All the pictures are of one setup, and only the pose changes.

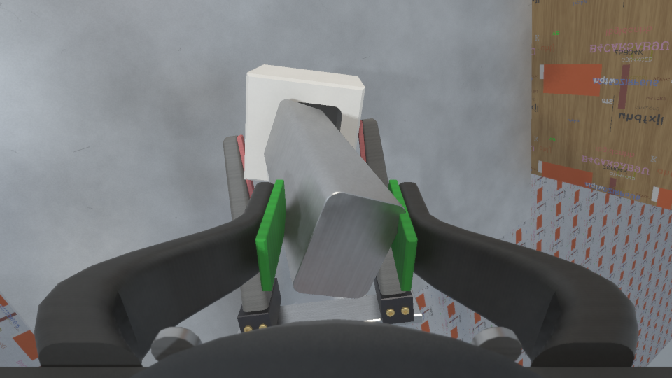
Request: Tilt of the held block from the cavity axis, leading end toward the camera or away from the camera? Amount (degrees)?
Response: 0.3° toward
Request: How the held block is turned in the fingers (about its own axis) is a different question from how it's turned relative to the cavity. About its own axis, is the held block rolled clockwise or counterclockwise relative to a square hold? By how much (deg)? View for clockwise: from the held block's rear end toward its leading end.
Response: 21.2° clockwise
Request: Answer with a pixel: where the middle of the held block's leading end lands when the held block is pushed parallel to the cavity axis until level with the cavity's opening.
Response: x=294, y=133

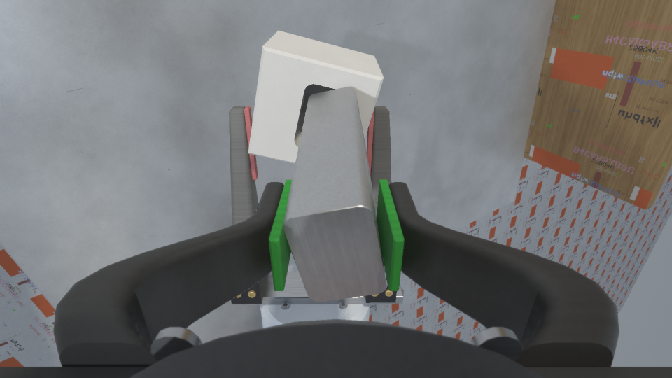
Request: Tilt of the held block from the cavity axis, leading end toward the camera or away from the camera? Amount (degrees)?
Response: 1.2° toward
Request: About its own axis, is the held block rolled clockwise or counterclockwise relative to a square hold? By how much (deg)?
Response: 11.8° counterclockwise
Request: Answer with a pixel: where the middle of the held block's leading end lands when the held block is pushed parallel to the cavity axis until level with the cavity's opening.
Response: x=337, y=120

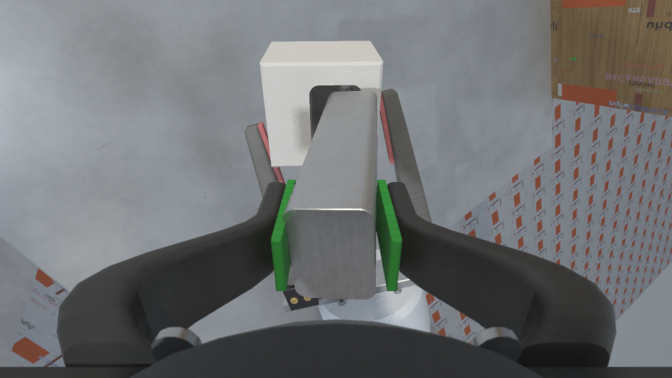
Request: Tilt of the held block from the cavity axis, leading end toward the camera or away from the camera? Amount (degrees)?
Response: 1.9° away
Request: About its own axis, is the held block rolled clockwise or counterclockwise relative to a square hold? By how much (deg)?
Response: 3.7° counterclockwise
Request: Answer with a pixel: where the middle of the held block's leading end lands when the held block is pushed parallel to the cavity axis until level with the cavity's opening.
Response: x=352, y=119

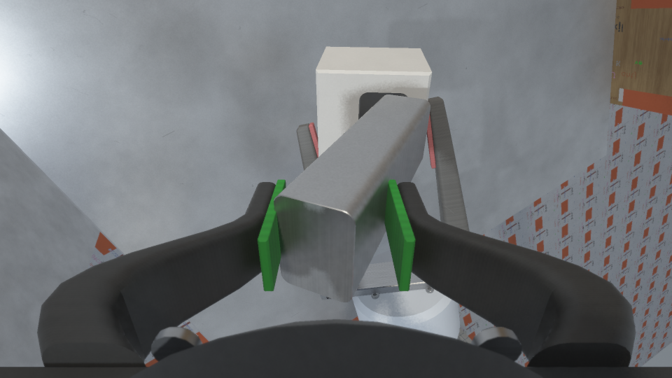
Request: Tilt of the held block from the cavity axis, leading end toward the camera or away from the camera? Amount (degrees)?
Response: 6.3° away
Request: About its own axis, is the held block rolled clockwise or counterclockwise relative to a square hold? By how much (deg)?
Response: 0.6° clockwise
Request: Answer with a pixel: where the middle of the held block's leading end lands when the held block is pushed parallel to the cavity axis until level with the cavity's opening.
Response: x=400, y=115

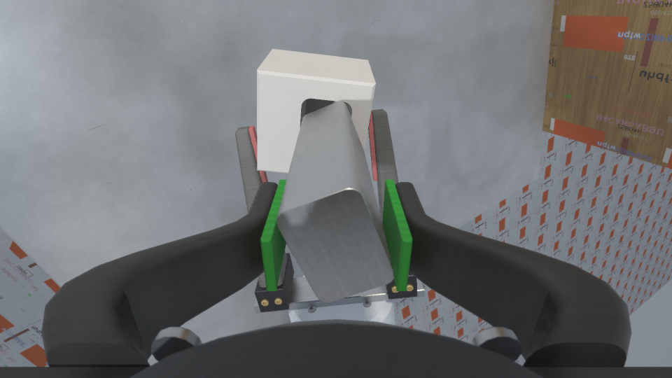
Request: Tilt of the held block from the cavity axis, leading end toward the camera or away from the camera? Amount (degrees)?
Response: 6.3° away
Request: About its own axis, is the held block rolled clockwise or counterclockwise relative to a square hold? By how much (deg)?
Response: 21.8° counterclockwise
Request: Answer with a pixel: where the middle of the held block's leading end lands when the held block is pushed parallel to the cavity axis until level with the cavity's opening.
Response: x=334, y=132

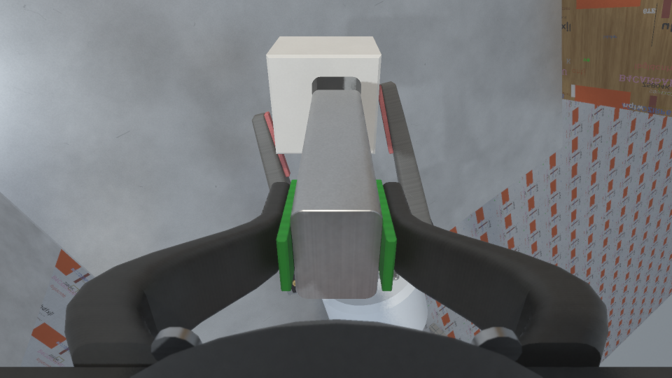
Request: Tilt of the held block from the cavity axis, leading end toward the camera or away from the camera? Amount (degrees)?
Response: 0.0°
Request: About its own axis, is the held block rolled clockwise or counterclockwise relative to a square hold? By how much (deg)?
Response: 0.0°
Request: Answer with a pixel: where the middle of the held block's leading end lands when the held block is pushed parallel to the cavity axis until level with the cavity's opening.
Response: x=336, y=109

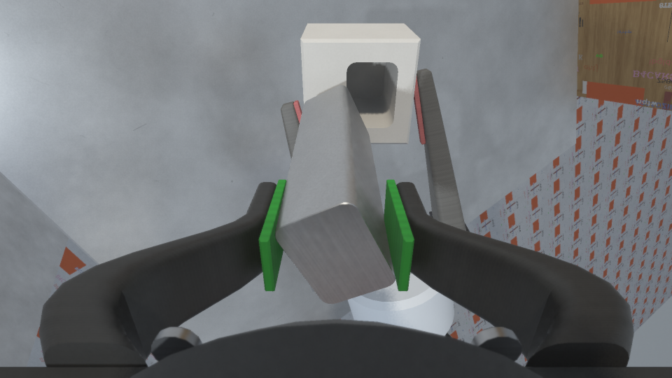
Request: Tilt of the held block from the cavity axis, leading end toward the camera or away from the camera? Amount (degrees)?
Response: 0.0°
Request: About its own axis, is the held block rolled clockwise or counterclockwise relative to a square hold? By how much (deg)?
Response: 25.5° counterclockwise
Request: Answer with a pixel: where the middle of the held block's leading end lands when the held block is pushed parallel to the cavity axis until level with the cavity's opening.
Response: x=337, y=111

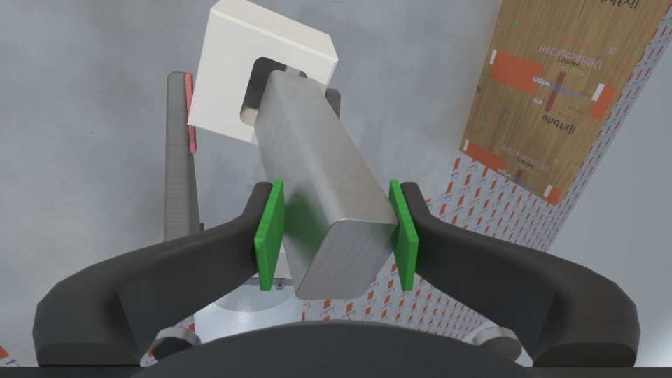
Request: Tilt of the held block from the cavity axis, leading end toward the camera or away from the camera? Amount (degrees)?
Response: 3.0° toward
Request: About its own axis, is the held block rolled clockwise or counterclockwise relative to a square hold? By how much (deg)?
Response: 23.4° clockwise
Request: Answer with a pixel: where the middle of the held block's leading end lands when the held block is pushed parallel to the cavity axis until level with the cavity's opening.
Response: x=285, y=103
